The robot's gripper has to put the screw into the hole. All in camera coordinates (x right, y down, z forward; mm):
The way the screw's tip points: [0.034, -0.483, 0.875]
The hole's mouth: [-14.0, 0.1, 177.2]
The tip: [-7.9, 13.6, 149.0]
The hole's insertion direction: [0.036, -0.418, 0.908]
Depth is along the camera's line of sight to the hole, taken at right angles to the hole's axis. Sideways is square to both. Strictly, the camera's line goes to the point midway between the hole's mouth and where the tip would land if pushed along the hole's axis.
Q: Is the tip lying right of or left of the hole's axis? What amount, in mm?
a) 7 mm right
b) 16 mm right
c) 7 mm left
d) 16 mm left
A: a
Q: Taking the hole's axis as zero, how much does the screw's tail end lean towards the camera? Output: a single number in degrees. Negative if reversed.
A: -4
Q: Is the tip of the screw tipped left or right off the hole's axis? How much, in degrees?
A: Left, 1°
